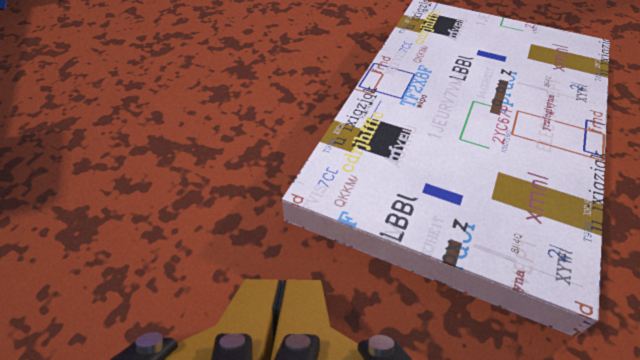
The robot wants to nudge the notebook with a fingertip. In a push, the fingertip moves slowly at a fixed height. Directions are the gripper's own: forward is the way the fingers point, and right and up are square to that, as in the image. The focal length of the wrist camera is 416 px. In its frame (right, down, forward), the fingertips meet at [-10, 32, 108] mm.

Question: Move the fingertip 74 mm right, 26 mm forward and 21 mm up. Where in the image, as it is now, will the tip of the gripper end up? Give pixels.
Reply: [527, 203]

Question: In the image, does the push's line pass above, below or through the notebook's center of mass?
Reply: Below it

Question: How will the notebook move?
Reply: It slides, and turns counterclockwise by about 25° (seen from above).
